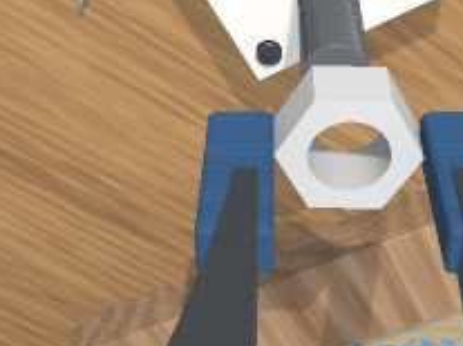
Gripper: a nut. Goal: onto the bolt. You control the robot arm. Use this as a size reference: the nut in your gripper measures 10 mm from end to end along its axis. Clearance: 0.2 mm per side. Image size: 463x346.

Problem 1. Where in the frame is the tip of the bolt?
(335,75)

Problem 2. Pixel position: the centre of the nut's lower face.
(345,118)

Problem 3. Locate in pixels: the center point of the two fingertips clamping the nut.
(346,131)

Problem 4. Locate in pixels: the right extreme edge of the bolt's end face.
(370,71)

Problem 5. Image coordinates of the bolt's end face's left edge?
(301,79)

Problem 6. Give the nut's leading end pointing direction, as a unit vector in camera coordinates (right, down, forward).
[0.00, -0.54, 0.84]

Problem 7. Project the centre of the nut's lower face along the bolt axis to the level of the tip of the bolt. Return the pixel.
(340,75)
